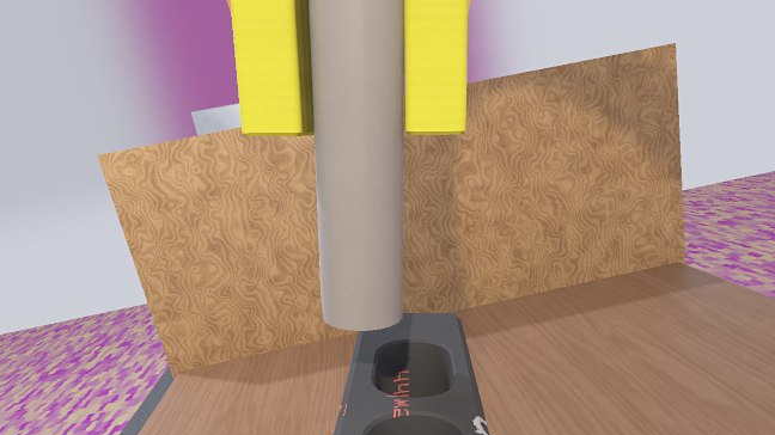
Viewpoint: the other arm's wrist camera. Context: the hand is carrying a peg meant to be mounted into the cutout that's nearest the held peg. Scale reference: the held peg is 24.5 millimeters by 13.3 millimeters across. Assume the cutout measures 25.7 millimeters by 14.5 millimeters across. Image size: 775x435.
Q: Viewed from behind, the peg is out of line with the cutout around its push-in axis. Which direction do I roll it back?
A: Clockwise
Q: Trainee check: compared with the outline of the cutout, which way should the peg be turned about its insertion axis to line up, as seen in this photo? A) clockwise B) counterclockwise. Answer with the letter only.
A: A
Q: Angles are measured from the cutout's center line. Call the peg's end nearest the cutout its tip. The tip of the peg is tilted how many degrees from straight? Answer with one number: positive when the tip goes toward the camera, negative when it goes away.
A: -1.8°
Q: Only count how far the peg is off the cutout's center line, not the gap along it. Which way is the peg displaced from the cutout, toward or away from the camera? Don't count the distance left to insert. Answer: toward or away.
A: toward
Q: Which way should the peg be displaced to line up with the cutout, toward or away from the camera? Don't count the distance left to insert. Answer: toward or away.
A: away
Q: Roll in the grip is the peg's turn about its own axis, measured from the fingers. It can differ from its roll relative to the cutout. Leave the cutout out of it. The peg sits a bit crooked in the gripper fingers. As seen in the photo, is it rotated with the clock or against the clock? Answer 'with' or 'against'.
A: against
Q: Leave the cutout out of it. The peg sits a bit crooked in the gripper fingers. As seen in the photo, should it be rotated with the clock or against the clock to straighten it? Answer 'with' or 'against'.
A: with
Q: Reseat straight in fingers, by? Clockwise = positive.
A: +10.3°
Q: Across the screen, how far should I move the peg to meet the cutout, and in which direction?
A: 10 mm to the right
